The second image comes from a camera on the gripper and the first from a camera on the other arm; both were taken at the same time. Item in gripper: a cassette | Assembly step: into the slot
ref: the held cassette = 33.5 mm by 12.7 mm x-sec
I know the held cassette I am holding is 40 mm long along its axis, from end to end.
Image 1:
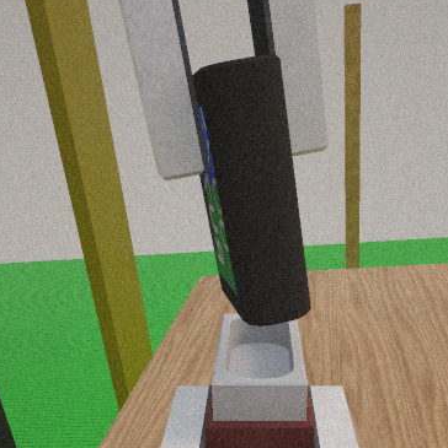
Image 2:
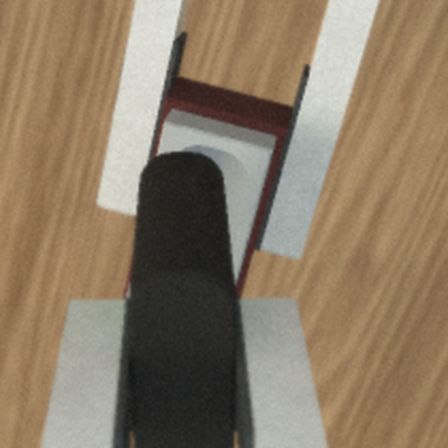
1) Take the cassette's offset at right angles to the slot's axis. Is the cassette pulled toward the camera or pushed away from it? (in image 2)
pulled
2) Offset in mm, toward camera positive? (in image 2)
2.8 mm
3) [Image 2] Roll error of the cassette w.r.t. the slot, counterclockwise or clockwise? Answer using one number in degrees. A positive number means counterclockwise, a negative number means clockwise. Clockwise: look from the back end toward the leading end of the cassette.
12.8
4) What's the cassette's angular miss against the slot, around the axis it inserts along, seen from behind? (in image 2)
12.8 degrees counterclockwise
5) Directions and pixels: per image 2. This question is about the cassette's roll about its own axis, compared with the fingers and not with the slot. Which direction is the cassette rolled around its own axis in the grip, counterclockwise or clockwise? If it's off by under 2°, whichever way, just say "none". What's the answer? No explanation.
none
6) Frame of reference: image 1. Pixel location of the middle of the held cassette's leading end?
(262, 299)
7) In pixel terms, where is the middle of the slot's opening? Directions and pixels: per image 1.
(259, 343)
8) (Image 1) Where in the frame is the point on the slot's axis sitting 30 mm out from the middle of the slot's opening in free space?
(259, 194)
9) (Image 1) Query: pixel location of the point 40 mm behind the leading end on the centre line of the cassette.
(225, 70)
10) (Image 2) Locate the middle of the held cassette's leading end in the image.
(182, 254)
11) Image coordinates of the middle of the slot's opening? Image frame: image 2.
(191, 246)
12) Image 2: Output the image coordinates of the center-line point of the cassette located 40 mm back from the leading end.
(183, 399)
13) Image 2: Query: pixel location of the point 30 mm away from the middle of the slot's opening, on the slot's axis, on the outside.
(161, 326)
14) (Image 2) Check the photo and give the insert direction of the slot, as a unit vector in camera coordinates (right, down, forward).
[0.14, -0.47, 0.87]
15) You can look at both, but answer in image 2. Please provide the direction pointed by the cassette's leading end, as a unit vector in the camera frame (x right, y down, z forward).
[-0.01, -0.53, 0.85]
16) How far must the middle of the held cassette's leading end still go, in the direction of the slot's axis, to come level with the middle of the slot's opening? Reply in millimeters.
10.5 mm
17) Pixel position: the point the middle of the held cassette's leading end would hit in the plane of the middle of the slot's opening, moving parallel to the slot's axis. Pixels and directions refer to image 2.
(191, 230)
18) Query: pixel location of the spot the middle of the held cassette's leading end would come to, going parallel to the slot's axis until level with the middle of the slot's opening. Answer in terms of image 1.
(262, 348)
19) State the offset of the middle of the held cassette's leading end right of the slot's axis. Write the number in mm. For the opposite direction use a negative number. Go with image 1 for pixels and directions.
0.6
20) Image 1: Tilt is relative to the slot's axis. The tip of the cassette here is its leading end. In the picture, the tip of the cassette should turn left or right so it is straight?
left
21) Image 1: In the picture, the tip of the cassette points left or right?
right
